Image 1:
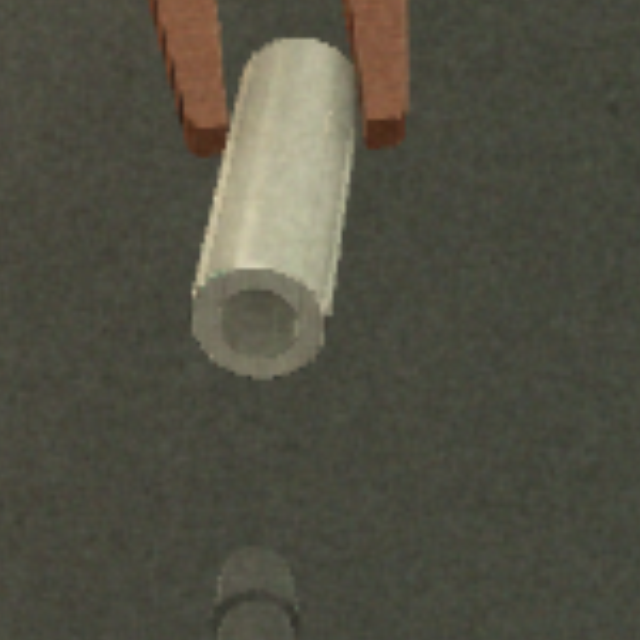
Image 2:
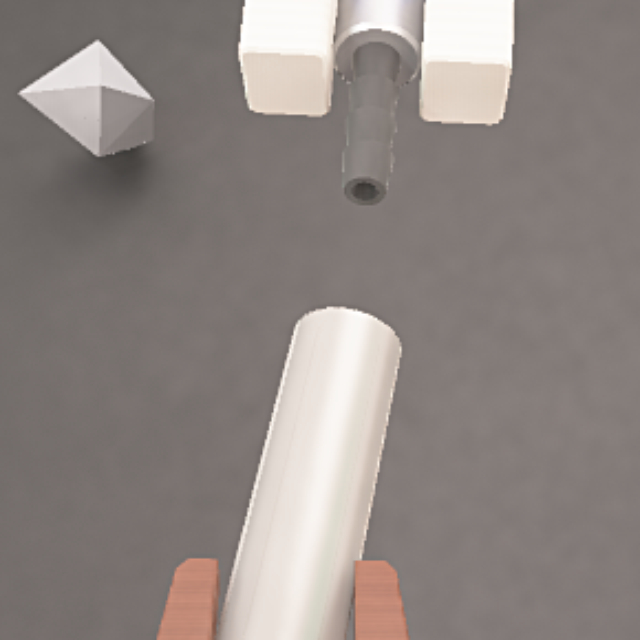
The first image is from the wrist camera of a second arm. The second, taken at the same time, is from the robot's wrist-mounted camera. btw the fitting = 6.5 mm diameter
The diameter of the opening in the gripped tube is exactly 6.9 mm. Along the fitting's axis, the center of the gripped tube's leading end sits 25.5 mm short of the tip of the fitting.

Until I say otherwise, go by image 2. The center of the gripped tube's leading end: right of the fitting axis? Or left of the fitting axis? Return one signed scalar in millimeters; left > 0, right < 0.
0.4
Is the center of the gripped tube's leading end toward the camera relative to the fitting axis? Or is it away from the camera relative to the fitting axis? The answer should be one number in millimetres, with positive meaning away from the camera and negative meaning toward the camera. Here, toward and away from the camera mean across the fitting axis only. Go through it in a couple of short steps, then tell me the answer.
Image 2: leading end at (348, 339), fitting at (364, 191)
Image 1: leading end at (257, 323), fitting at (255, 571)
Let g be the gap along the axis, d the offset away from image 2's camera, and s the offset to the right in image 2
s ≈ -0.4 mm
In image 2 it looks 15.8 mm out along the axis: 0.73 g + 0.68 d = 15.8
In image 1 it looks 20.4 mm out along the axis: 0.67 g - 0.74 d - 0.04 s = 20.4
Solving: g = 25.7 mm, d = -4.3 mm
Final answer: -4.3
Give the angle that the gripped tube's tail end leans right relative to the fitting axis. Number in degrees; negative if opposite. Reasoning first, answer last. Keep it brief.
Leading end at (348, 339)
30 mm back along its center line: (289, 600)
If it were straight, that would be at (323, 602)
The difference has a component of 34.5 px left
At about 10.87 px/mm, that's 34.5 / 10.87 = 3.2 mm
Its tail end leans asin(3.2 / 30) = 6° that way, so its leading end points right
Final answer: -6
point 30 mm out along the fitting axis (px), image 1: (255, 333)
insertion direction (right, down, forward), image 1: [0.00, 0.65, -0.76]
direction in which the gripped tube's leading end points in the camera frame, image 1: [-0.11, 0.64, -0.76]
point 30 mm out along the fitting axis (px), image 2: (346, 398)
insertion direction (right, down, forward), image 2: [0.09, -0.77, 0.64]
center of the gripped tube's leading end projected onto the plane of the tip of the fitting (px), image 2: (363, 166)
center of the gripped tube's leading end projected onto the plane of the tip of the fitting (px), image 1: (258, 527)
